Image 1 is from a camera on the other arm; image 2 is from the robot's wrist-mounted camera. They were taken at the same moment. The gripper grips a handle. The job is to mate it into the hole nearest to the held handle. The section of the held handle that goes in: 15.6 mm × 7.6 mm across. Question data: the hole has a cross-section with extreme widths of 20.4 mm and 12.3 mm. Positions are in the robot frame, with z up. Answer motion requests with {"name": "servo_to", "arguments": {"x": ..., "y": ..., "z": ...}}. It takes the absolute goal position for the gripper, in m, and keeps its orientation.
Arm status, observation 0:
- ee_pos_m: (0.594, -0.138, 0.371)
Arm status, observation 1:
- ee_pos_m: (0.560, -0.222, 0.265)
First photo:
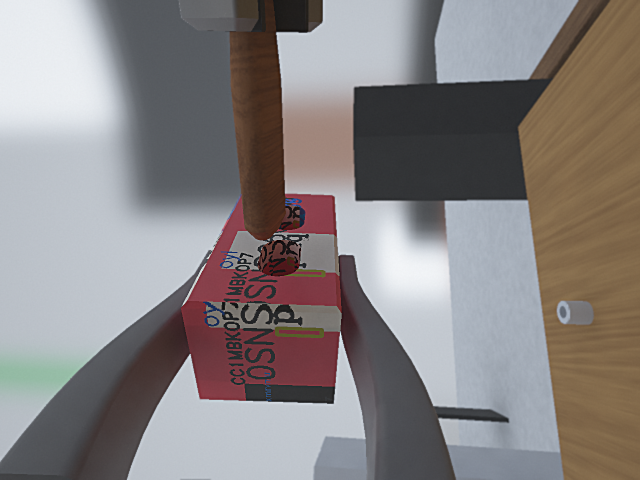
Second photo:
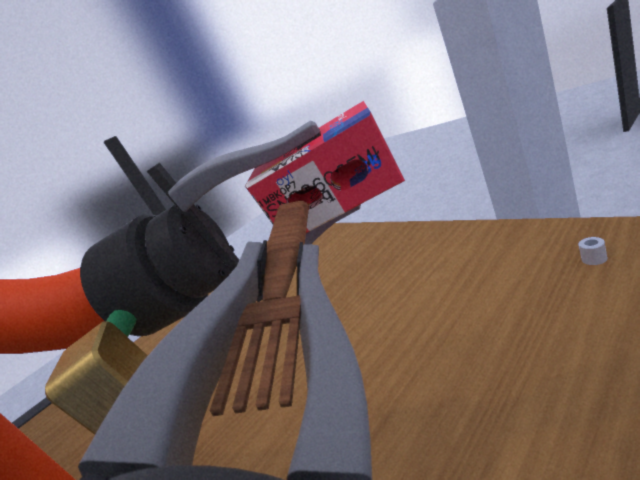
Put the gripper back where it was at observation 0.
{"name": "servo_to", "arguments": {"x": 0.594, "y": -0.138, "z": 0.371}}
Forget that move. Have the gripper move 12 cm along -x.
{"name": "servo_to", "arguments": {"x": 0.440, "y": -0.222, "z": 0.265}}
